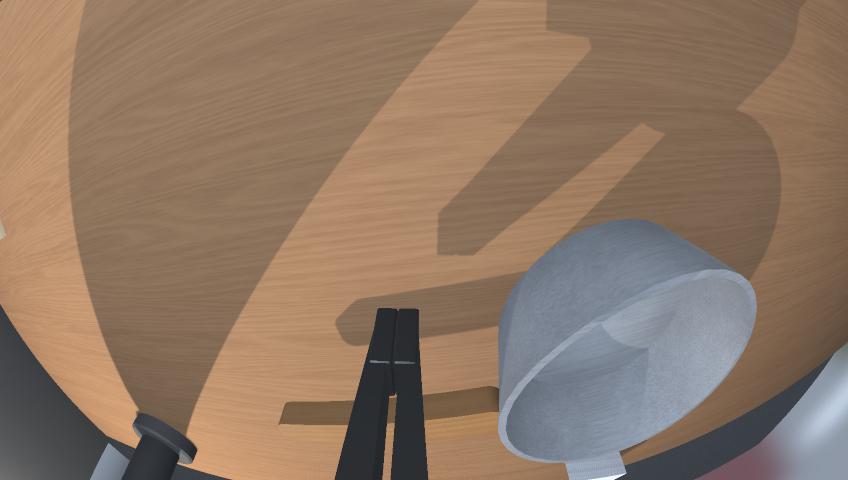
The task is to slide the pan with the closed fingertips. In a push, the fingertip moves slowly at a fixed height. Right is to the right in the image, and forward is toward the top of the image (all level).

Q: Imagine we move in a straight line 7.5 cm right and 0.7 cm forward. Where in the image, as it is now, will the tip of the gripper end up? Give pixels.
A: [581, 308]

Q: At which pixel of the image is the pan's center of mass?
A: [603, 344]

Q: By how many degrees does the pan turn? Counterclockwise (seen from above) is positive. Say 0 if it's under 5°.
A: -16
